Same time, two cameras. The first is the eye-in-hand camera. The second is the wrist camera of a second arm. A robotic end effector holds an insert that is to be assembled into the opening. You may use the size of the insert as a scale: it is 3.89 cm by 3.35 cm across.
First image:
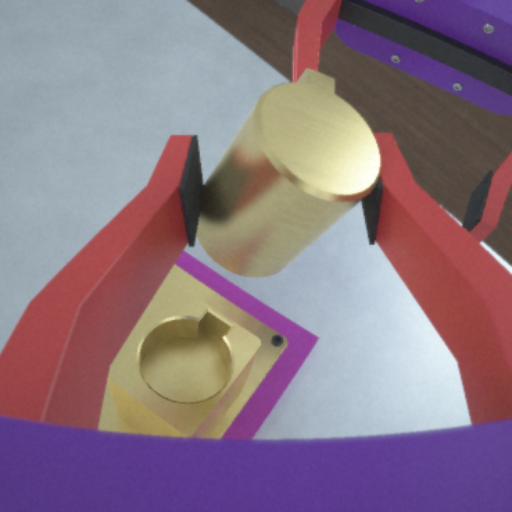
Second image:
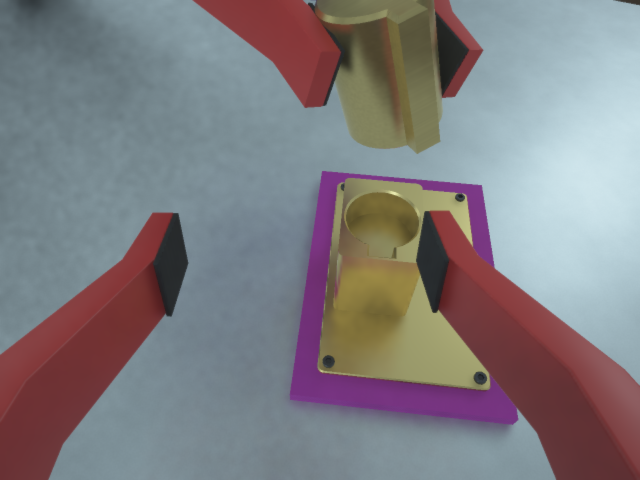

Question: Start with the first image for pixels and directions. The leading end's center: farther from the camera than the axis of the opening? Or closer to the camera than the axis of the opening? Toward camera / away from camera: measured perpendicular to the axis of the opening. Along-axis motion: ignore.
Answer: Farther

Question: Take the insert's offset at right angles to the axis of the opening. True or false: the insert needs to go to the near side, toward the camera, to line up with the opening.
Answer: True

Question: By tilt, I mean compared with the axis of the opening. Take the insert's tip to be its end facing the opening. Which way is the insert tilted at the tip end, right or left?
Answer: Left

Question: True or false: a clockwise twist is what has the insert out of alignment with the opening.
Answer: False

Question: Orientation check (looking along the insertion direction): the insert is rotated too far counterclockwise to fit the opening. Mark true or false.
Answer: True

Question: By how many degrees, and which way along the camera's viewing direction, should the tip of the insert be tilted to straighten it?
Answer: 8° toward the camera

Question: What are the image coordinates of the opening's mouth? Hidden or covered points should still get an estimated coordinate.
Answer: (185, 358)

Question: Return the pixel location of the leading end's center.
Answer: (245, 226)

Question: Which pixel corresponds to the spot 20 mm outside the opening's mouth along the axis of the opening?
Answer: (188, 335)

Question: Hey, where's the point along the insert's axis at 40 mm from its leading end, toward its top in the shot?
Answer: (311, 149)

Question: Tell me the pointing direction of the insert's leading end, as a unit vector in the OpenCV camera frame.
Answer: [-0.47, 0.54, 0.70]

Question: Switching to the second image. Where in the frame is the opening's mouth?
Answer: (382, 217)

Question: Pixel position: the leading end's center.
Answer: (394, 119)

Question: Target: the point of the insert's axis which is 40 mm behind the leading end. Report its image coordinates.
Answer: (374, 7)

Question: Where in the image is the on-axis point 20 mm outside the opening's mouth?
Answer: (388, 189)

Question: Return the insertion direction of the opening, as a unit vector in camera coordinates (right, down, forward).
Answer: [-0.02, 0.61, 0.79]

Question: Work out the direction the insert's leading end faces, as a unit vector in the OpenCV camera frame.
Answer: [0.27, 0.61, 0.75]

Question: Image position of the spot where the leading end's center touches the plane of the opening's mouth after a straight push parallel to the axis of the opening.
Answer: (371, 242)

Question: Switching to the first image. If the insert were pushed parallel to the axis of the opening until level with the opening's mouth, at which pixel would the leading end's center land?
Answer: (219, 336)

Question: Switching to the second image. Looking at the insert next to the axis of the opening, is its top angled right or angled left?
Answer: Left

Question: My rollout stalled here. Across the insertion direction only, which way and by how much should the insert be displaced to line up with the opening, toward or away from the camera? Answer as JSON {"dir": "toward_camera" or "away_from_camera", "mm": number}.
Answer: {"dir": "away_from_camera", "mm": 16.9}

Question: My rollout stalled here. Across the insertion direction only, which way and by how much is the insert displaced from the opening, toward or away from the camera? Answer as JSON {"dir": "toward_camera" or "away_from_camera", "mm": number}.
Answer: {"dir": "toward_camera", "mm": 16.9}

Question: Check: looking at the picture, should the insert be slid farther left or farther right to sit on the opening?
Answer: Farther right

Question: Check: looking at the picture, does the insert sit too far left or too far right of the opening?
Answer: Too far left
